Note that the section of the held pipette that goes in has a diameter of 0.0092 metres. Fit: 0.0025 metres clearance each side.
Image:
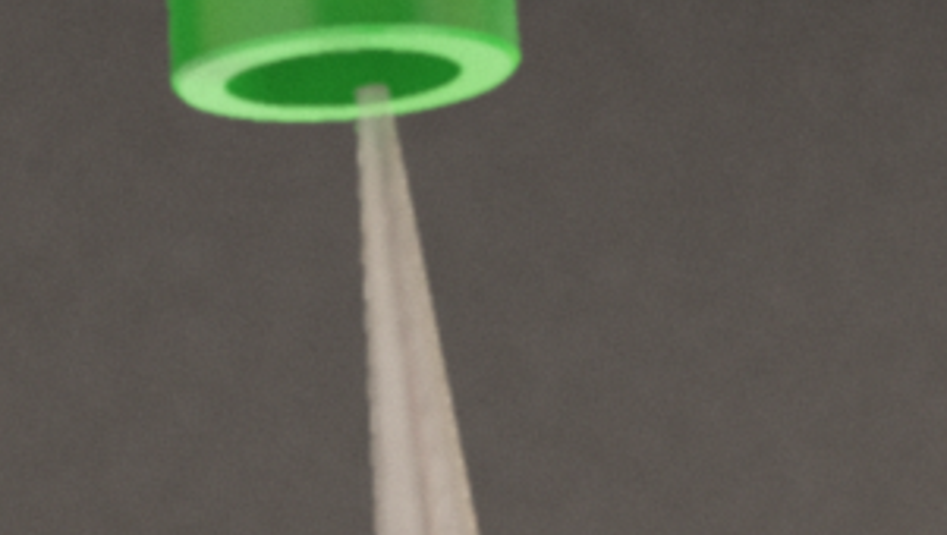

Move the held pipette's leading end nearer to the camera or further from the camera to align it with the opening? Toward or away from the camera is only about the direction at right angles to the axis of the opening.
nearer

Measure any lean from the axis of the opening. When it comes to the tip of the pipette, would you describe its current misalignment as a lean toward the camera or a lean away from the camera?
Toward

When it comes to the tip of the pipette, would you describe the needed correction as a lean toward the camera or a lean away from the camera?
Away

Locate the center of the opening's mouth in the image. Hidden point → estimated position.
(341, 80)

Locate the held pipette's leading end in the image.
(371, 90)

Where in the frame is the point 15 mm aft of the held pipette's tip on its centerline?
(401, 330)

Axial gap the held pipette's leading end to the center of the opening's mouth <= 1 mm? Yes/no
yes

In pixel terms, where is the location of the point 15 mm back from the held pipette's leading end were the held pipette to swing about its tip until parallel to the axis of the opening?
(387, 330)

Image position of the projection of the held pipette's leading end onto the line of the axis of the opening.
(341, 83)

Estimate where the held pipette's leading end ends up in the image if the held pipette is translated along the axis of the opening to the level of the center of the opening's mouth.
(371, 86)
